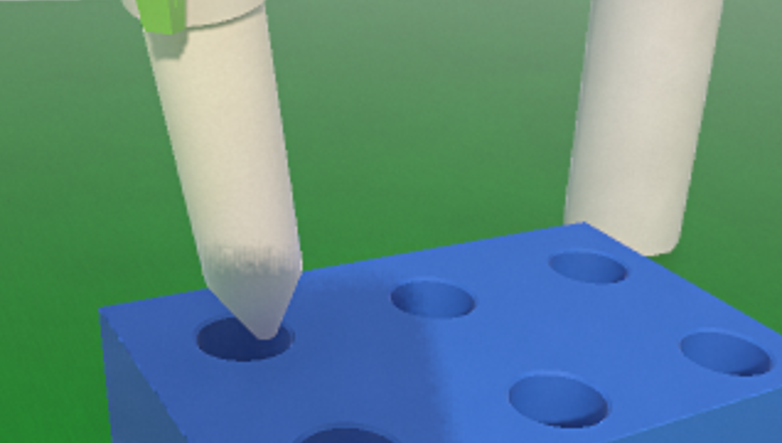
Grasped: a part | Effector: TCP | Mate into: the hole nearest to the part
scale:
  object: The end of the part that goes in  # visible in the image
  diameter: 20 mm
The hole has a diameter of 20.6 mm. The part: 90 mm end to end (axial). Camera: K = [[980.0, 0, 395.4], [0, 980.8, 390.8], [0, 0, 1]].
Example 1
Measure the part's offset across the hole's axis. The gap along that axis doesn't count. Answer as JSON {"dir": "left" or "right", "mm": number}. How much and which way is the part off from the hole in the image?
{"dir": "right", "mm": 5}
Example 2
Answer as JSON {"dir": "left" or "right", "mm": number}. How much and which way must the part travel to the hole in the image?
{"dir": "left", "mm": 5}
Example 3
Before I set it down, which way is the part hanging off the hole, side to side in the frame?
Right
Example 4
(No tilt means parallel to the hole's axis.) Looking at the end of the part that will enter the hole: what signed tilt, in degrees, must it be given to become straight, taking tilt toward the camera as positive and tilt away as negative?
15.9°
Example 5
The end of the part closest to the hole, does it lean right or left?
It leans right.
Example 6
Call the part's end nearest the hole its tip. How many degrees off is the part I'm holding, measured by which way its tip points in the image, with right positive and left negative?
8.2°
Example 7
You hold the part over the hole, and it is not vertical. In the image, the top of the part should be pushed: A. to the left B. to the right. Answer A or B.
B
